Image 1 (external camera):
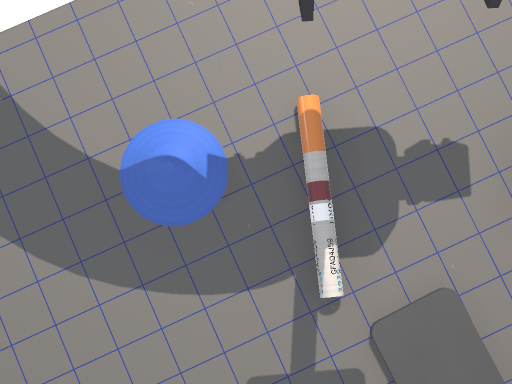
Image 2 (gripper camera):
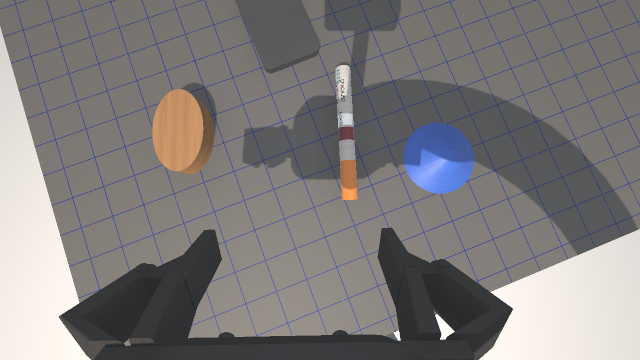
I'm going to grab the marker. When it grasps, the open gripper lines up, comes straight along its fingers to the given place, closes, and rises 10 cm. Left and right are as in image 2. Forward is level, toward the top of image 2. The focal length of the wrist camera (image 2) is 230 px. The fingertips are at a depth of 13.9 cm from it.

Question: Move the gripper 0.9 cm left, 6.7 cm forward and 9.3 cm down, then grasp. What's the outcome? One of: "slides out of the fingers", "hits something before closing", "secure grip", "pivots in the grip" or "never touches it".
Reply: hits something before closing
